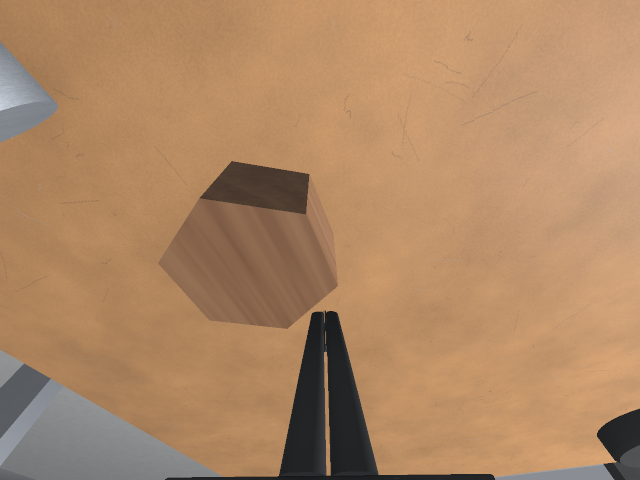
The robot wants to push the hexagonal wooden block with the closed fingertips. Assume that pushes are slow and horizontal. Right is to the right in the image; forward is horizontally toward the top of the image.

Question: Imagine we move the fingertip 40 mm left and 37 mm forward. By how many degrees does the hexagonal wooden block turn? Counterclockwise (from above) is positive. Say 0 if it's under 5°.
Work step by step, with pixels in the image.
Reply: The push goes from (324, 313) to (241, 260).
In the image, it goes mostly left.
The center of mass is at (259, 246). Projected to the push's height, it's at (263, 235).
The push's line passes below the center of mass.
Pushing left, below the center of mass, turns it clockwise.
Answer: -26
